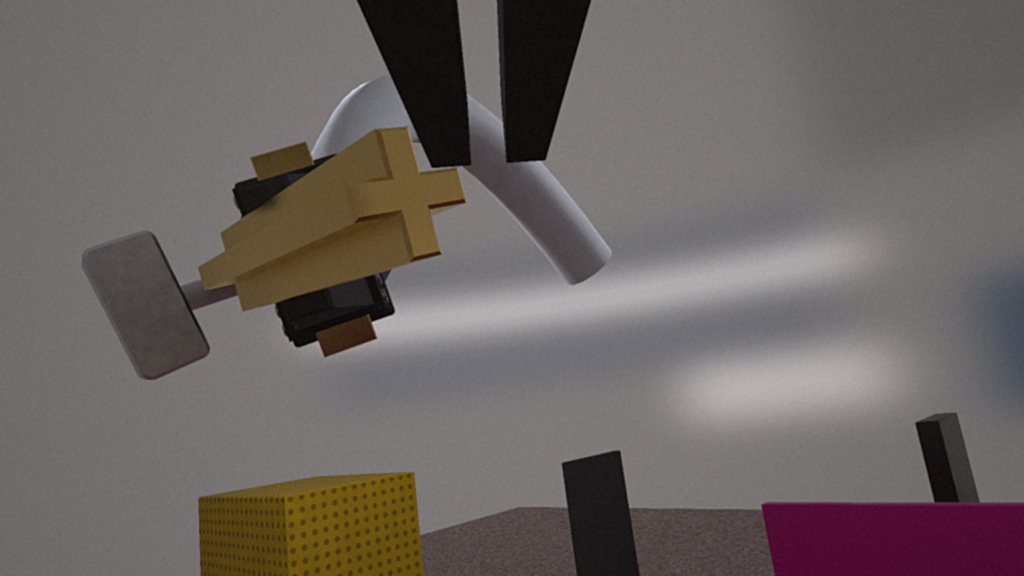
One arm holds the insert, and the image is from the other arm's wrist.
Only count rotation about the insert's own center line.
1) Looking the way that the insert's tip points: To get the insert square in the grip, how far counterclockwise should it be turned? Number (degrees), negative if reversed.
-5
